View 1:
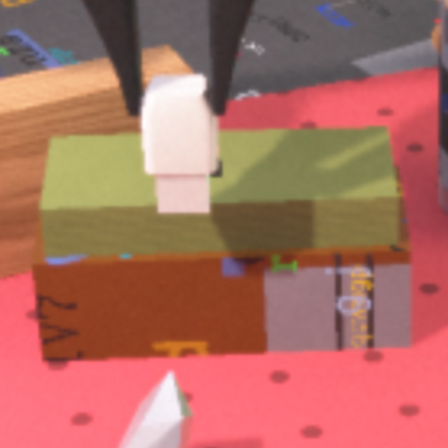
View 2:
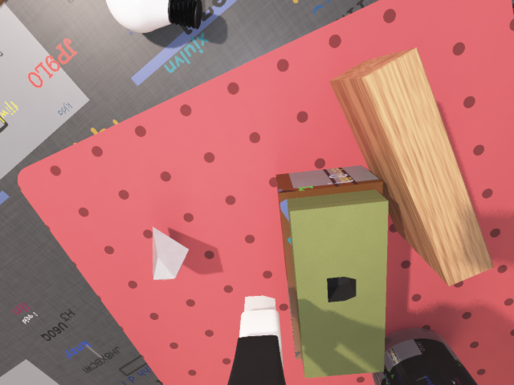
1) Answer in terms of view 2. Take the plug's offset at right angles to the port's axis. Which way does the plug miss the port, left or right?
left
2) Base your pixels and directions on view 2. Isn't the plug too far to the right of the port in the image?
No
